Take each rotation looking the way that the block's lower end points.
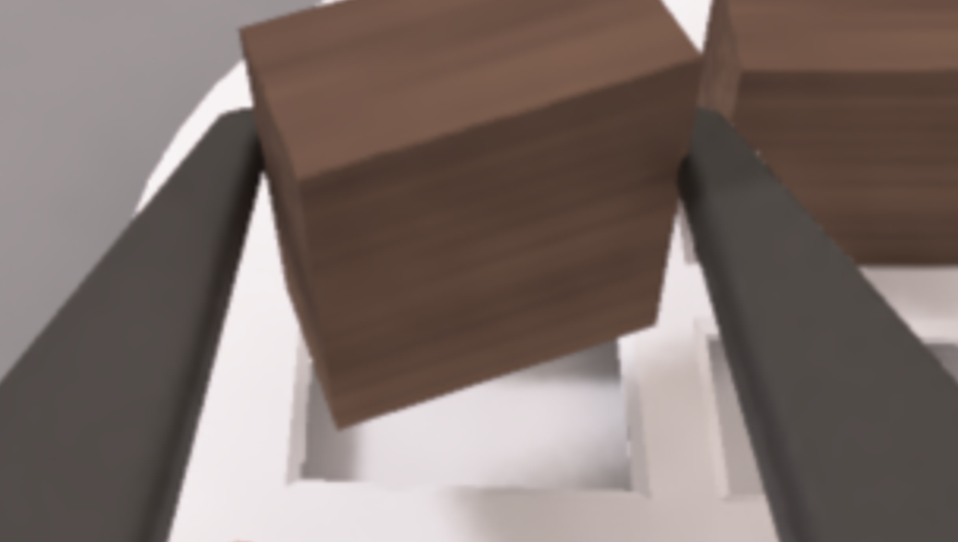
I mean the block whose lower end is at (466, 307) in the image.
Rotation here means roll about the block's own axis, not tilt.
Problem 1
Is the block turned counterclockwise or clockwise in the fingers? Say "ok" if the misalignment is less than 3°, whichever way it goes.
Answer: Counterclockwise
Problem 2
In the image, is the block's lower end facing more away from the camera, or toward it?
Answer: Away
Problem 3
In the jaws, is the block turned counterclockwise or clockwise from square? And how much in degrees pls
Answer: 21° counterclockwise
